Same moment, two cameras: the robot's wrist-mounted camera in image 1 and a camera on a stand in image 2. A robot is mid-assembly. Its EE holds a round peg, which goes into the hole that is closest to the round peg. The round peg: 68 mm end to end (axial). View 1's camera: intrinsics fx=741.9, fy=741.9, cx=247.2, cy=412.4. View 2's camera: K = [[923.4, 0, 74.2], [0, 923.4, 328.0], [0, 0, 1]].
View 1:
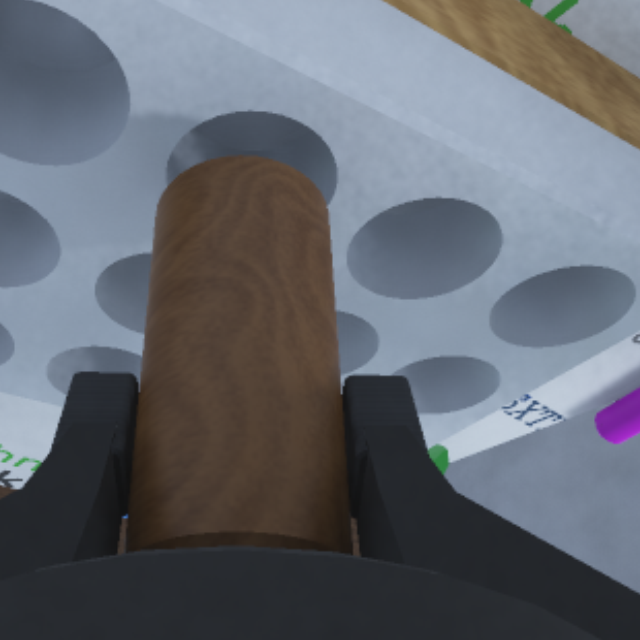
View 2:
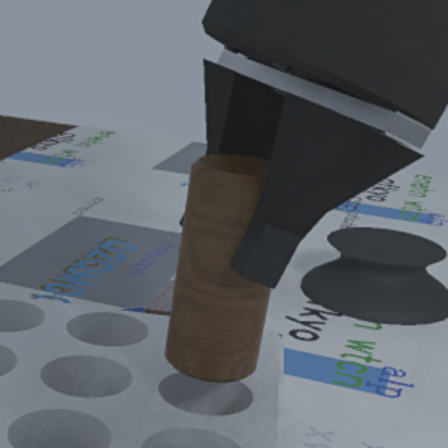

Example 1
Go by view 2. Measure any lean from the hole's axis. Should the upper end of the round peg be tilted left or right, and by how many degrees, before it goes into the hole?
Left, 2 degrees
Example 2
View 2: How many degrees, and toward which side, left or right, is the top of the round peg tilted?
2 degrees, right
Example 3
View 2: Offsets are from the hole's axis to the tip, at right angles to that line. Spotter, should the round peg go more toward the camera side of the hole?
Yes
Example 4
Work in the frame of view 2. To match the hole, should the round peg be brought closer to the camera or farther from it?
Closer
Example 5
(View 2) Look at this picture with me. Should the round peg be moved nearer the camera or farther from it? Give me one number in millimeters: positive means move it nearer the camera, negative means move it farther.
+1.9 mm
